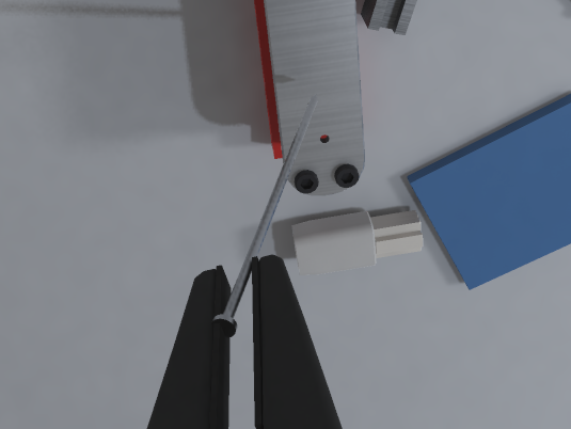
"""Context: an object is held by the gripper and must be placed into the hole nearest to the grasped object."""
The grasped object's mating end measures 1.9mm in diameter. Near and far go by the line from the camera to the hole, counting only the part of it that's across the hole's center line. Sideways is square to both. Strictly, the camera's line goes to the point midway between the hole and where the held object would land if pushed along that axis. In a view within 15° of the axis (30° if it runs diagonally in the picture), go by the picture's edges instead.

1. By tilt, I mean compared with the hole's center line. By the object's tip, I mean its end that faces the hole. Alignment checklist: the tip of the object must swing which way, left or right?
left
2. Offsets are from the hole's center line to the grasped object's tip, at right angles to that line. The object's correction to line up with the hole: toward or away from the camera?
Away
